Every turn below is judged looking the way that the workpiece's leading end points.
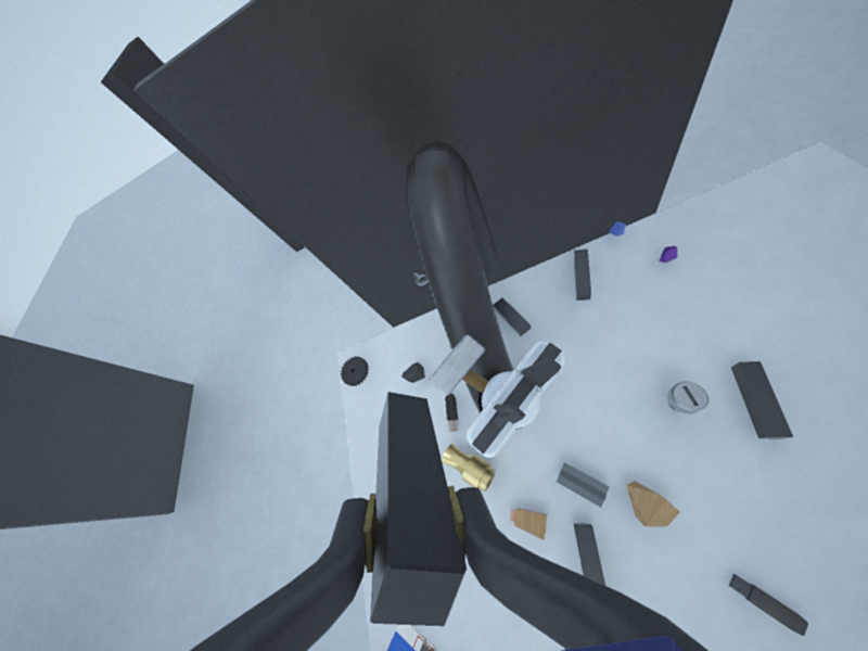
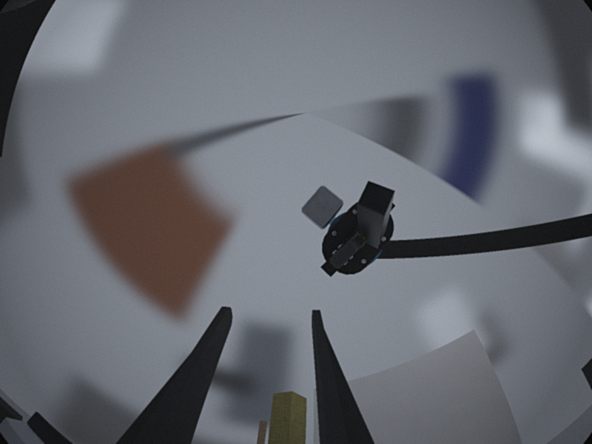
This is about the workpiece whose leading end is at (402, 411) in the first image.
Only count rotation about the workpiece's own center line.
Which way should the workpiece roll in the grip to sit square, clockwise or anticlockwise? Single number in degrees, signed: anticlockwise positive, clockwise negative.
17
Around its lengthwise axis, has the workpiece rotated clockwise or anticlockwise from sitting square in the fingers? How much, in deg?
17° clockwise
